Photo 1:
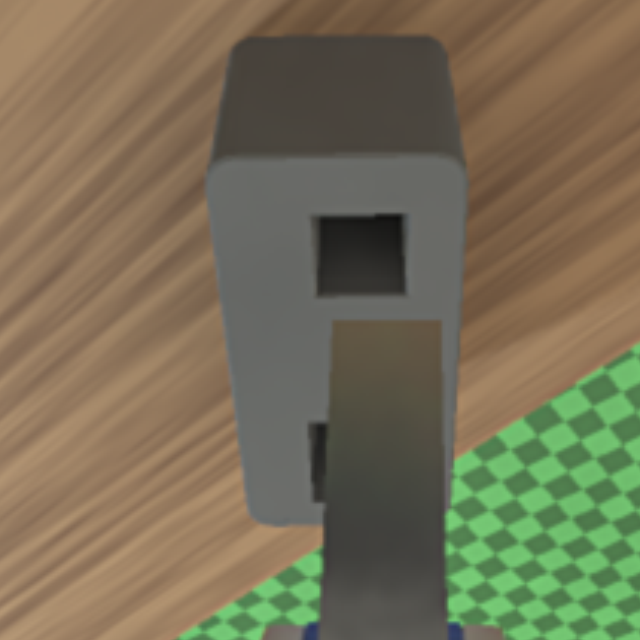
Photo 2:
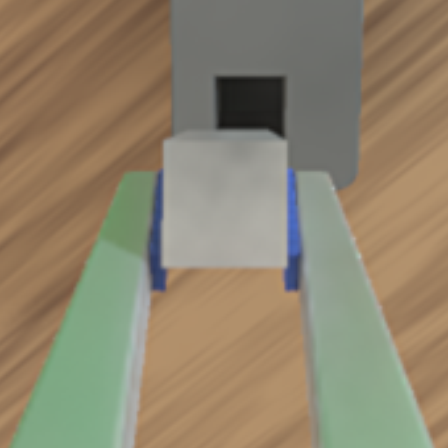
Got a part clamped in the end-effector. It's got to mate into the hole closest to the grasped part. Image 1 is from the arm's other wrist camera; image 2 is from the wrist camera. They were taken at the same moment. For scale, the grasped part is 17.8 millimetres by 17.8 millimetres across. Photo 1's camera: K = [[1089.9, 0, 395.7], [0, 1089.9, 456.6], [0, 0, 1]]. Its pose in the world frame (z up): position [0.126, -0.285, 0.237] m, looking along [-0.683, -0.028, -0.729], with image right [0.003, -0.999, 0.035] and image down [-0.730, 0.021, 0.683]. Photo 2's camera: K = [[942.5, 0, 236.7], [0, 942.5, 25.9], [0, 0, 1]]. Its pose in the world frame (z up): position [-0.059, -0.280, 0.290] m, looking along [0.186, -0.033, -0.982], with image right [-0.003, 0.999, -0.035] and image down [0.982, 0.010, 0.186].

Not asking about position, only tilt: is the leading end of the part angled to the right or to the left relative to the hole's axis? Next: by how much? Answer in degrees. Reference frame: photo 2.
1° left

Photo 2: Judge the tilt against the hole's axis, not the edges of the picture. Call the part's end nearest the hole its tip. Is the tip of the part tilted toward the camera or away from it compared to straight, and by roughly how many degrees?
Away from the camera, 16°

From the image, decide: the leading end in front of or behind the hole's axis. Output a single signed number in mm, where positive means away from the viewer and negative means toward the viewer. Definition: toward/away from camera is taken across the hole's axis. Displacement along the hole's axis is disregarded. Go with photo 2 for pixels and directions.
+4.0

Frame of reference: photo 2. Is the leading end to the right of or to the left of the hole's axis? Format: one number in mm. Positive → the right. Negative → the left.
-3.6
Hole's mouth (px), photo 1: (361, 256)
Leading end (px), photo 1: (387, 352)
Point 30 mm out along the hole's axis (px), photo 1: (363, 350)
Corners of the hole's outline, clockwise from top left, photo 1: (312, 216), (408, 214), (407, 294), (316, 296)
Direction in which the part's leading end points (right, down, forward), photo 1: [0.00, -0.86, 0.52]
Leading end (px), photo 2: (227, 170)
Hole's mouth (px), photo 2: (249, 111)
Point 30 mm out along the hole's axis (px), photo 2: (246, 147)
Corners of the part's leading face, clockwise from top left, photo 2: (188, 129), (267, 130), (267, 210), (187, 210)
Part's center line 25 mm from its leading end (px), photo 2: (227, 178)
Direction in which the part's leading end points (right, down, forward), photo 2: [0.00, 0.09, 1.00]
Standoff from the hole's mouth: 35.5 mm
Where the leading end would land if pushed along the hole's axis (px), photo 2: (233, 124)
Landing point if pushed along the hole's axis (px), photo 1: (381, 240)

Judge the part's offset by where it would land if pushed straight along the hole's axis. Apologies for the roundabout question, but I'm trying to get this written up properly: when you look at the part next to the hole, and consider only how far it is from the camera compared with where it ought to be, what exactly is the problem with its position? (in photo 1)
It's too close to the camera

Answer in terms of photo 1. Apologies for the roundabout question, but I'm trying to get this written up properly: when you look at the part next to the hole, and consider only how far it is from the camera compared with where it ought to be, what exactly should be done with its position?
Move it farther from the camera
